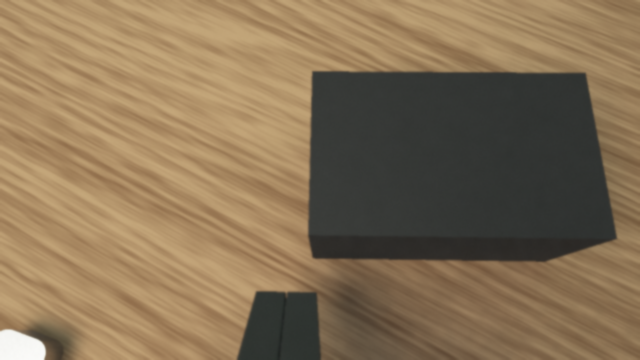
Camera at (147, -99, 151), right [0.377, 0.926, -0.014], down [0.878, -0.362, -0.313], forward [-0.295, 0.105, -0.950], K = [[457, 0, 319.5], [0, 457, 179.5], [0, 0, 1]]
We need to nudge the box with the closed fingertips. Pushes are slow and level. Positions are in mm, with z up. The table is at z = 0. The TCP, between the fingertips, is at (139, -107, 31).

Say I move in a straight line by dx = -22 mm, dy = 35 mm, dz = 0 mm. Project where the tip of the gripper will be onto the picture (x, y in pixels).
(377, 184)

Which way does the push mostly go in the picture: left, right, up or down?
up

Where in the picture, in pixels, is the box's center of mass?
(437, 173)

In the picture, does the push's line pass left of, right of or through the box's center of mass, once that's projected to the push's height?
Left of it

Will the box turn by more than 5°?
Yes.
